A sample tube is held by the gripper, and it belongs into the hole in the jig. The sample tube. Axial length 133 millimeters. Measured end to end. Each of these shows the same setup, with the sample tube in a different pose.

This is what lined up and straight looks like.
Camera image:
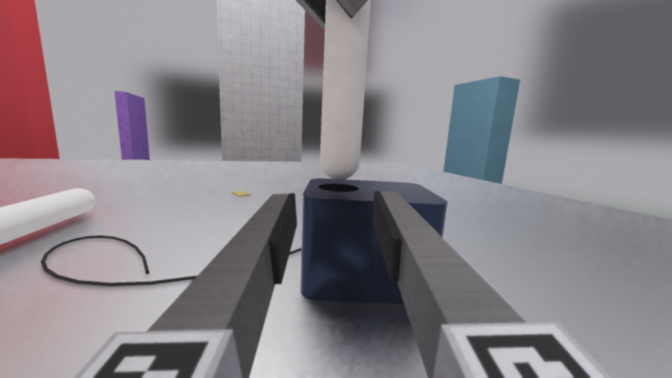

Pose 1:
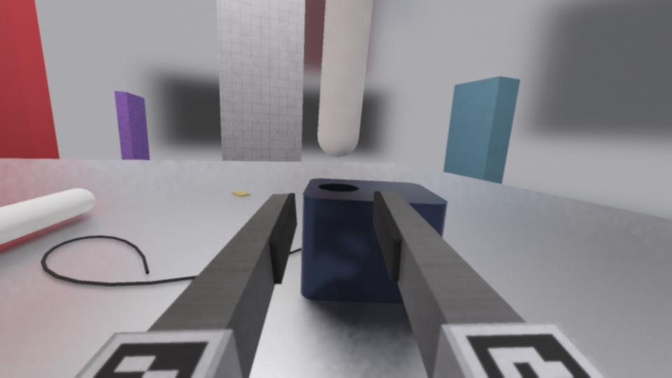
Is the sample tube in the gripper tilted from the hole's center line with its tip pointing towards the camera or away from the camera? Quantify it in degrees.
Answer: 5 deg away
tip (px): x=336, y=156
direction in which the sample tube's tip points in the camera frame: [-0.08, 0.95, 0.29]
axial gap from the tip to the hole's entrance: 20.3 mm

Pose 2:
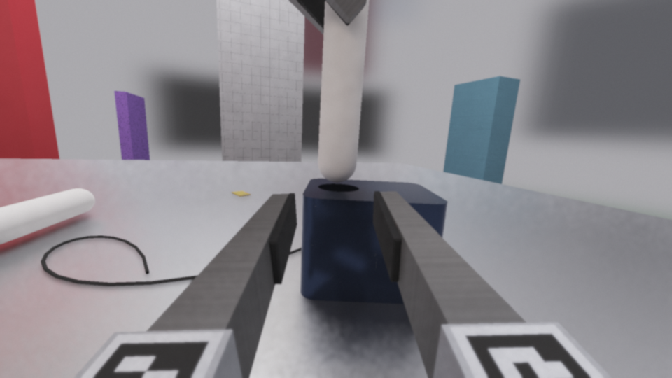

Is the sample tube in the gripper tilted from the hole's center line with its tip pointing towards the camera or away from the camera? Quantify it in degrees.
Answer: 1 deg away
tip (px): x=336, y=181
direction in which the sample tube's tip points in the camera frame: [-0.06, 0.97, 0.22]
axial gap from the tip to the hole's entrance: 2.8 mm

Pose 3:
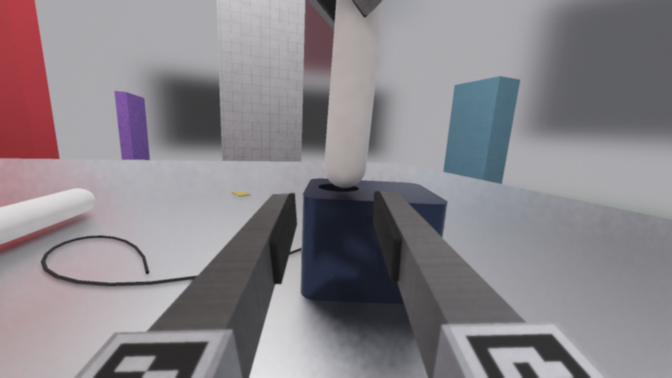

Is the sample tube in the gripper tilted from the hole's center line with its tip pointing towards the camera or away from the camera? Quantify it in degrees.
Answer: 1 deg away
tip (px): x=343, y=187
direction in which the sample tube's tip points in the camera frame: [-0.08, 0.97, 0.22]
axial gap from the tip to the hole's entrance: 2.2 mm

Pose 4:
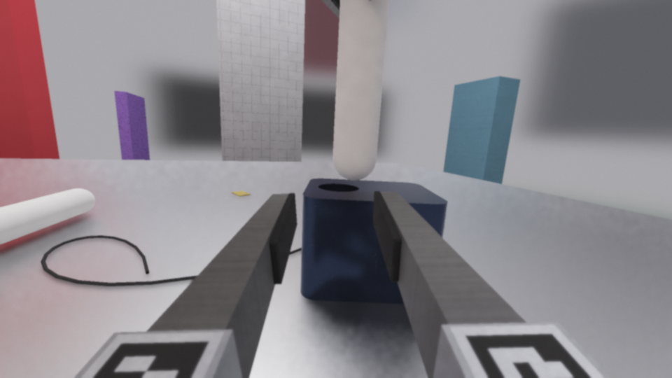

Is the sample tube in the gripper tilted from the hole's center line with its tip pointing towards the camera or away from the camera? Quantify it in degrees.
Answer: 0 deg
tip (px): x=353, y=179
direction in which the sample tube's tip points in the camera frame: [-0.05, 0.98, 0.20]
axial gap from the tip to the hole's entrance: 7.9 mm

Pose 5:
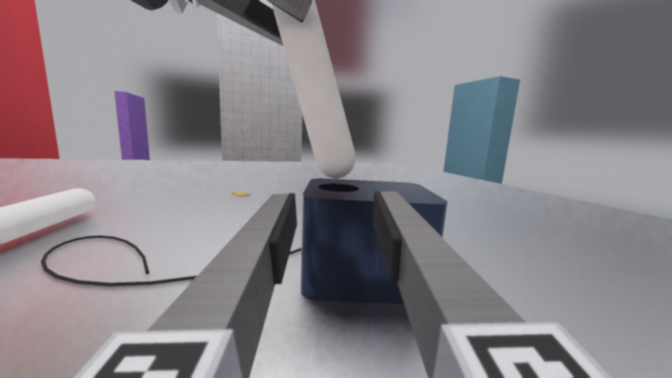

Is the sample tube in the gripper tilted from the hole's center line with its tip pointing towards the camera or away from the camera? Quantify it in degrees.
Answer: 5 deg towards
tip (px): x=340, y=177
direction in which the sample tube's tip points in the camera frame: [0.26, 0.96, 0.10]
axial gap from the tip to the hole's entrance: 7.1 mm

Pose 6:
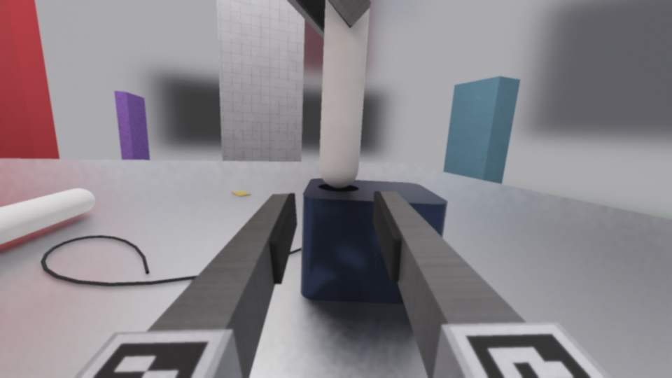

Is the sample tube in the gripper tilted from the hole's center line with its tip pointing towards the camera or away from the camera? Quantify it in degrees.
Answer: 0 deg
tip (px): x=338, y=187
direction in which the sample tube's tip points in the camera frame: [-0.05, 0.98, 0.20]
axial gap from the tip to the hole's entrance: 0.2 mm

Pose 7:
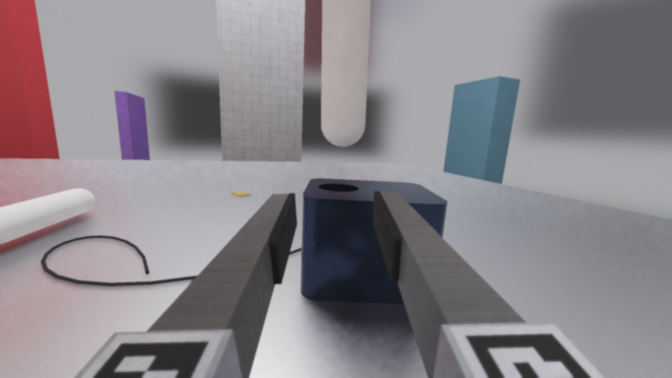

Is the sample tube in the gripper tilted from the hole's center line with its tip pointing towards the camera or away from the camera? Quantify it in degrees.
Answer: 0 deg
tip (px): x=342, y=146
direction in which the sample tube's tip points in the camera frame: [-0.02, 0.98, 0.21]
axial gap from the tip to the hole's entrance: 27.2 mm
